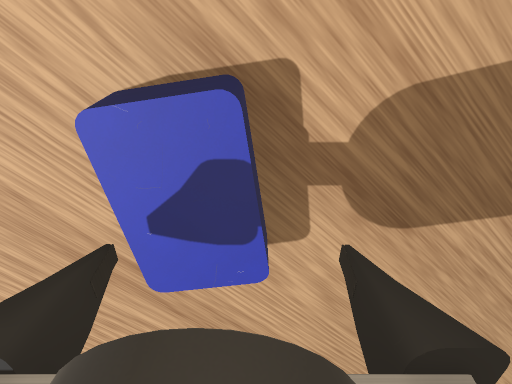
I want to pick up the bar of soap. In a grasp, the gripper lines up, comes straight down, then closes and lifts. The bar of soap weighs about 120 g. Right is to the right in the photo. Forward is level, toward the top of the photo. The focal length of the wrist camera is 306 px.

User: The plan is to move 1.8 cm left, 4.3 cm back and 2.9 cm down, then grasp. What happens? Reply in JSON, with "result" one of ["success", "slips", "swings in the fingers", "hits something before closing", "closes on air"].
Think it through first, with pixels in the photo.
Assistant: Open fingertips: (122, 275) and (283, 275)
Their height above the table: 1.2 cm
Way in: clear.
The fingers overlap it by 1.5 cm from their tips.
They meet a corner or a slope.
That's too steep for friction to hold.
Answer: {"result": "slips"}
